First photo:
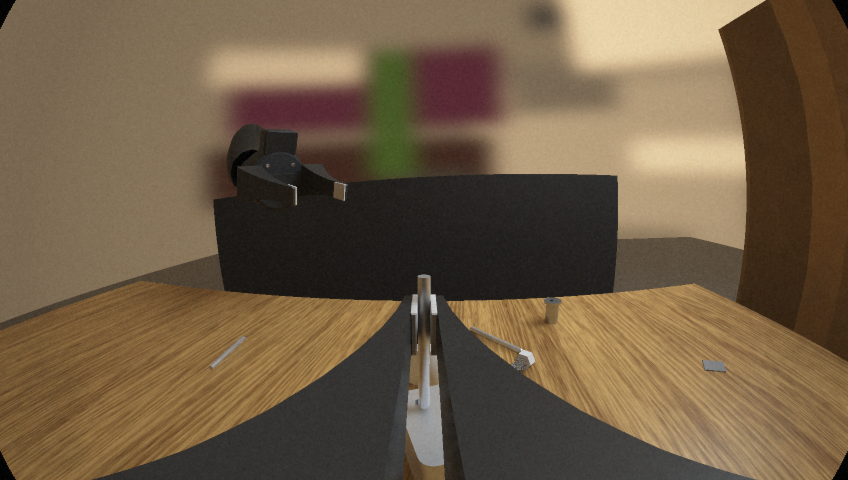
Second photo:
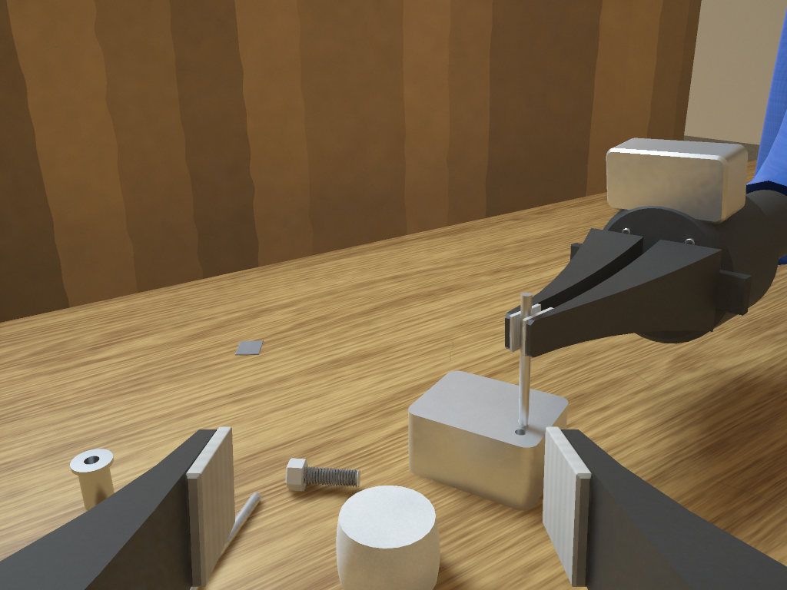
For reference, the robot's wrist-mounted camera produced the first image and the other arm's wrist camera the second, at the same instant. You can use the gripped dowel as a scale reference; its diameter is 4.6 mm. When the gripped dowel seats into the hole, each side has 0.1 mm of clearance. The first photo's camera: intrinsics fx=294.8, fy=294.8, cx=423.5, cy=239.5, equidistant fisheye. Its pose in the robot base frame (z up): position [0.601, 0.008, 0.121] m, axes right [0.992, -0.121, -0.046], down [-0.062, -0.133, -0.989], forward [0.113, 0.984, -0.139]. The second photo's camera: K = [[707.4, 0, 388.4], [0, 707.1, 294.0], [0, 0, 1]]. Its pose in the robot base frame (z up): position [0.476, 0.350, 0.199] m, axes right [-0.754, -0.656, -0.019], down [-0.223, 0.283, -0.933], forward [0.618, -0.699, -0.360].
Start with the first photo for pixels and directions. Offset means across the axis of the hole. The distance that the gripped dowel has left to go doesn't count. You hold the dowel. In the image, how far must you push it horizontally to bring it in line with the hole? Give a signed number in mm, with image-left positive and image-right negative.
+2 mm

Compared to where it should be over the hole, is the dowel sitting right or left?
right

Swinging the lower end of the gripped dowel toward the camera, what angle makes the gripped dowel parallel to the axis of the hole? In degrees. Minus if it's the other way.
1

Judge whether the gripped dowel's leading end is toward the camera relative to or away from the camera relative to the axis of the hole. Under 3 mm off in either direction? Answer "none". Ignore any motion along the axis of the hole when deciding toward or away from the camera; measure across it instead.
toward

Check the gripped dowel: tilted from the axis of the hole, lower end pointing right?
no

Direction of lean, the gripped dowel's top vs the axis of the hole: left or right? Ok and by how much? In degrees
right, 3°
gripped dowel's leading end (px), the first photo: [423, 408]
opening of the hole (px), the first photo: [419, 402]
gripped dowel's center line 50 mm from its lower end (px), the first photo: [423, 305]
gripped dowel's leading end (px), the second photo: [523, 426]
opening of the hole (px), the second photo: [520, 432]
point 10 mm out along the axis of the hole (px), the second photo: [521, 412]
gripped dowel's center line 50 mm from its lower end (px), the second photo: [526, 319]
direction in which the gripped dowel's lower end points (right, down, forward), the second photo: [0.04, 0.95, 0.32]
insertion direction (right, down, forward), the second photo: [0.02, 0.93, 0.36]
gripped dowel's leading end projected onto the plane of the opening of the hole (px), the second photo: [523, 426]
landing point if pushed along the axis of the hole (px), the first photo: [424, 408]

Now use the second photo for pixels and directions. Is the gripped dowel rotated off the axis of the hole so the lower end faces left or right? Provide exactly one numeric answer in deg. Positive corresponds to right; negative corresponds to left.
2

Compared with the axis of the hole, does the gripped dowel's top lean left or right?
left
